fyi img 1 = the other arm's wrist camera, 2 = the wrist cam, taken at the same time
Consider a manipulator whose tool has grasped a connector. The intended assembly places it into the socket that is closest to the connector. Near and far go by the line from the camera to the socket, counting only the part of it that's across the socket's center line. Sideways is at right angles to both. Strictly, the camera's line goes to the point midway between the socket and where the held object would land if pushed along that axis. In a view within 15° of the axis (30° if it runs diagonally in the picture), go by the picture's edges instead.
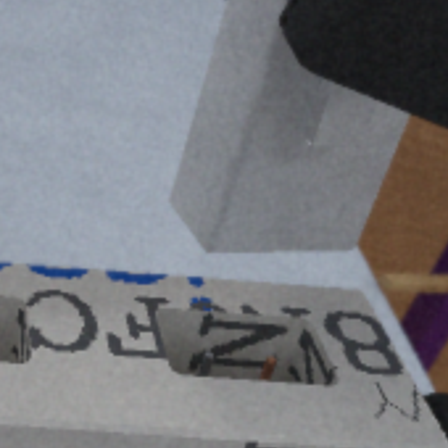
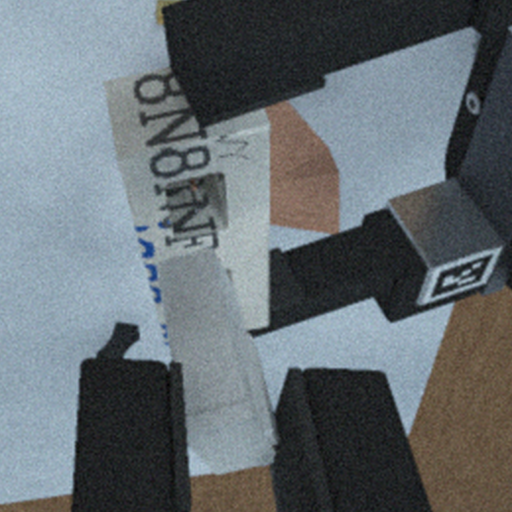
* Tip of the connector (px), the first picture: (259, 226)
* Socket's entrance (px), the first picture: (244, 345)
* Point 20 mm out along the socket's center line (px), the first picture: (302, 166)
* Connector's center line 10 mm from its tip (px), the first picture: (293, 129)
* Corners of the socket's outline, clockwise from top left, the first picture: (153, 306), (310, 318), (343, 386), (171, 374)
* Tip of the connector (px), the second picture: (198, 279)
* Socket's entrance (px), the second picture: (197, 207)
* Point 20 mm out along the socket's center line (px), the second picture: (227, 321)
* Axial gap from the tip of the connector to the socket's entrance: 11.9 mm
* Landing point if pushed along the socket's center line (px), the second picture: (182, 214)
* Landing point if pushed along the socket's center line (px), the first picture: (228, 326)
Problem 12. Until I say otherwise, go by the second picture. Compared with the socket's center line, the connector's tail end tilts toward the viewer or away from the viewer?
Toward
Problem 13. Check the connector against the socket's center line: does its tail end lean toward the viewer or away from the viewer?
Toward
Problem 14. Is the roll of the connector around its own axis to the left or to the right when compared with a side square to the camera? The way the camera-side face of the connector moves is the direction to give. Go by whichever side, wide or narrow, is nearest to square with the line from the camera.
Left
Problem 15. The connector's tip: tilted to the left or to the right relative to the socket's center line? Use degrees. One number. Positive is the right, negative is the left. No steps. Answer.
1
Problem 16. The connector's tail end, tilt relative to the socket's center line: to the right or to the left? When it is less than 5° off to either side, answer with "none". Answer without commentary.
none
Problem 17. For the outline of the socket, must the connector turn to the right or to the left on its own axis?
Right
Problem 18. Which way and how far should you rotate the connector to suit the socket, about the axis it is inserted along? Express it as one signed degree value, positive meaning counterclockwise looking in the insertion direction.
-12°
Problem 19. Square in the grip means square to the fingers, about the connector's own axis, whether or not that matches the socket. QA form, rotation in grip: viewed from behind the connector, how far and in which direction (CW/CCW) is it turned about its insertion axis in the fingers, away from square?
25° CCW
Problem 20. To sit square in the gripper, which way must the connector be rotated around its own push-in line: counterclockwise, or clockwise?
It must be rotated clockwise, by 25 degrees.
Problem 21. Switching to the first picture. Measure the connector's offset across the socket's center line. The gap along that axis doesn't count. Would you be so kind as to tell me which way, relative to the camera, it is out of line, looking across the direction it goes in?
Away from the camera
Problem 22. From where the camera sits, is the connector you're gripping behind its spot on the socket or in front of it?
Behind
